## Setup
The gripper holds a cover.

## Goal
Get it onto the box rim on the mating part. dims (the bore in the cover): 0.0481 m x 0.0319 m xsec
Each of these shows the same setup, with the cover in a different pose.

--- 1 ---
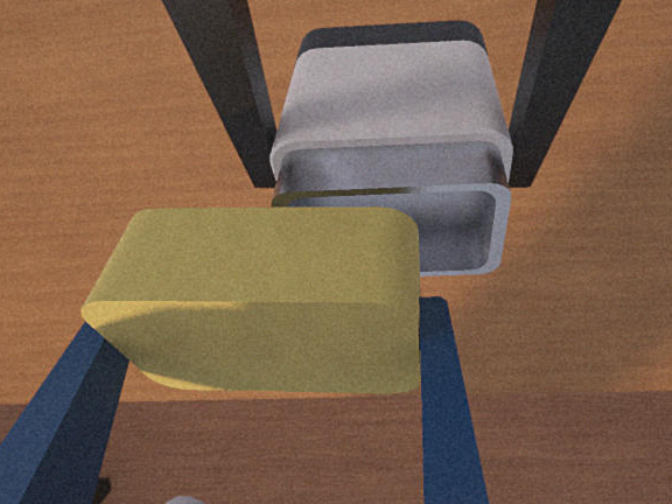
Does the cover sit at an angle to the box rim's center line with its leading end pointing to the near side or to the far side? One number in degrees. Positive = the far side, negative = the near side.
-1

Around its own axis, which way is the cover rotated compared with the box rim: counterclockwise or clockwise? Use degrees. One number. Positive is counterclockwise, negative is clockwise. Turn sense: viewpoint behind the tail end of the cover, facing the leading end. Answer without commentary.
0

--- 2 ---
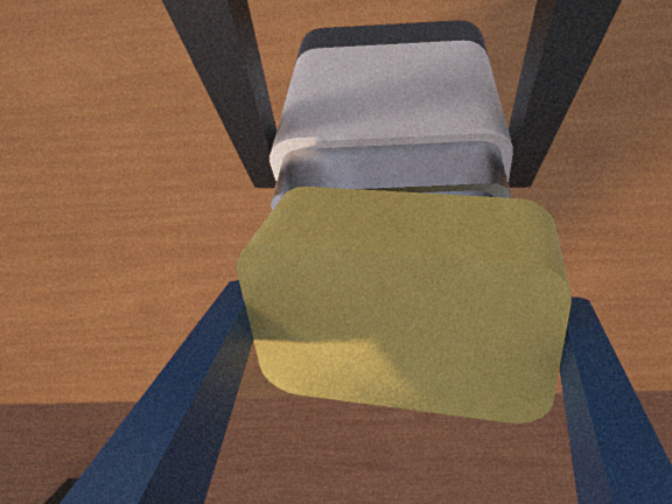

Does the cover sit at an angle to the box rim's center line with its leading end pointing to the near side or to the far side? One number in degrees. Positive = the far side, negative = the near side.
16

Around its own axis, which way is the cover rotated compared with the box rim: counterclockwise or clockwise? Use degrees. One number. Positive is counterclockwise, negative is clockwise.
0

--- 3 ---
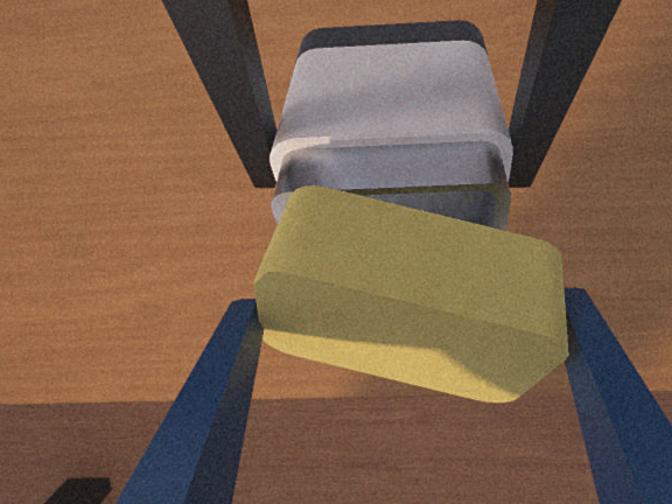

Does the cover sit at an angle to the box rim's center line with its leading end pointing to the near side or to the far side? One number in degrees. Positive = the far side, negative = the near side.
-3

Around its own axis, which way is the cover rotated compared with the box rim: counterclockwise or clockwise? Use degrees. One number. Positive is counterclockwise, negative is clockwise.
-13

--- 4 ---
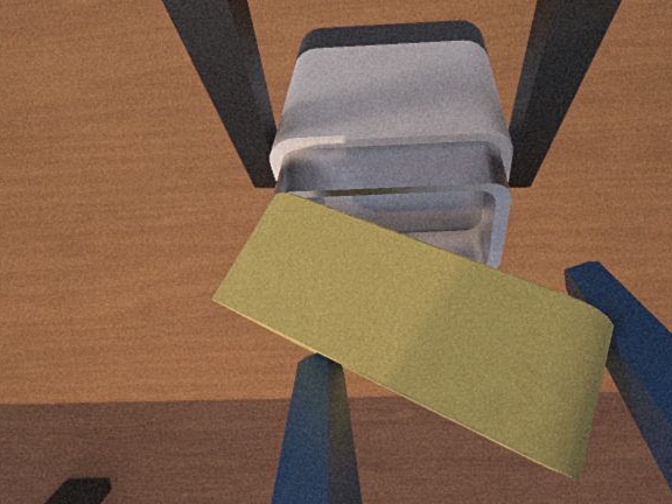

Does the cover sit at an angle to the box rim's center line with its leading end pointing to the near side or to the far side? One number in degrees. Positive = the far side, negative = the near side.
-18

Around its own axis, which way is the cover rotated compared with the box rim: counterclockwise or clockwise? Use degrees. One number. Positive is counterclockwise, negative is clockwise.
2

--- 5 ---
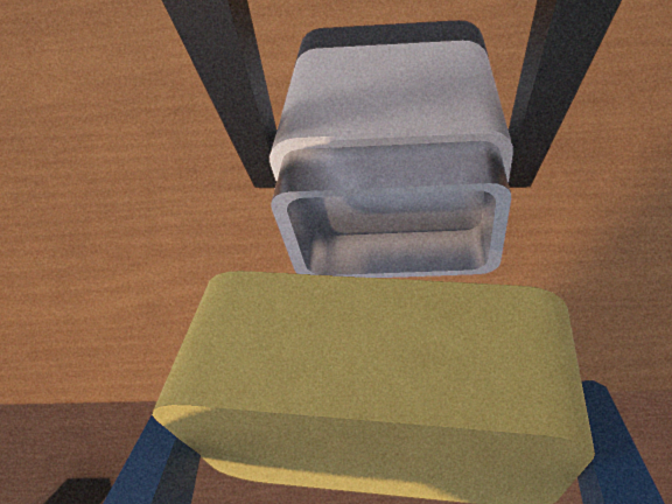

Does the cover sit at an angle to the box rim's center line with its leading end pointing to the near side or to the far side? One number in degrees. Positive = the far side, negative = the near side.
0

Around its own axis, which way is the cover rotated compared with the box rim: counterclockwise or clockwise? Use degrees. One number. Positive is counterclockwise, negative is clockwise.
0

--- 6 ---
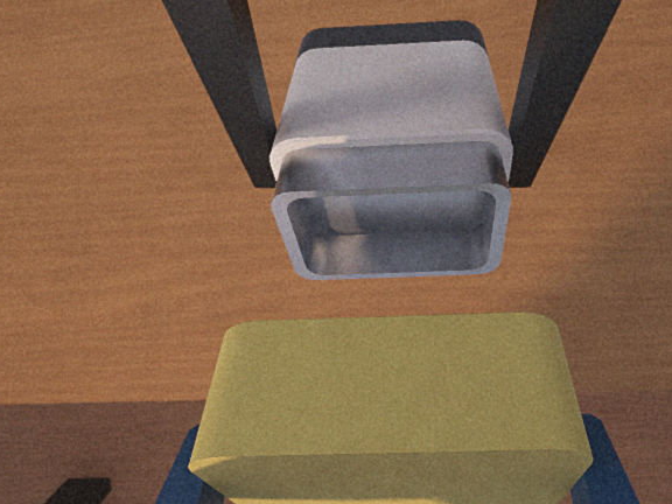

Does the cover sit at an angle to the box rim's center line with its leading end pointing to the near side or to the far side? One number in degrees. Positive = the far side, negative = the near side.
0

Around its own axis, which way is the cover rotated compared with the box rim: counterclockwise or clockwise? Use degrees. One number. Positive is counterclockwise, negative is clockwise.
0

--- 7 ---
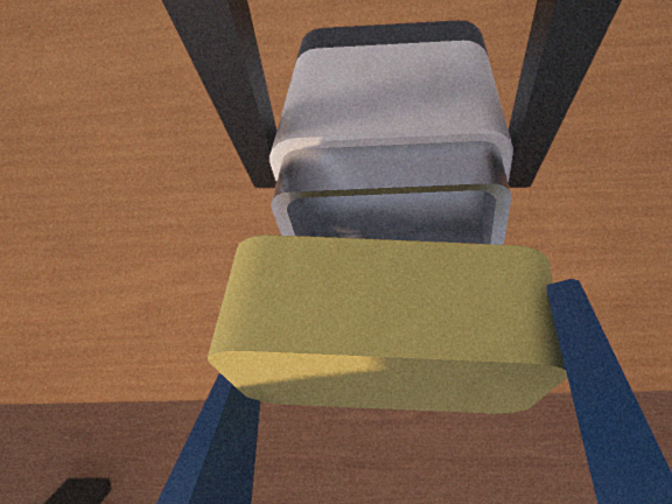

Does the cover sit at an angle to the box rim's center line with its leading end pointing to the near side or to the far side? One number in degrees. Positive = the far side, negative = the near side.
-8

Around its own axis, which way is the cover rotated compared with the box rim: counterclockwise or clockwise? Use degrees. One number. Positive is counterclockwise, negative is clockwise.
-5

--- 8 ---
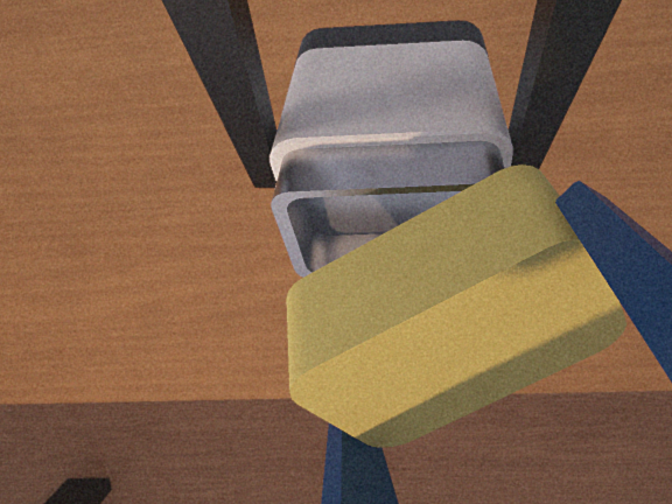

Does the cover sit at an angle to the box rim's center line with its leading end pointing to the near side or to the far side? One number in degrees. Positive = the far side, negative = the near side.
7

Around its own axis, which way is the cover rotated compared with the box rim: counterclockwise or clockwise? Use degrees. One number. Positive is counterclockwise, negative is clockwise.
24
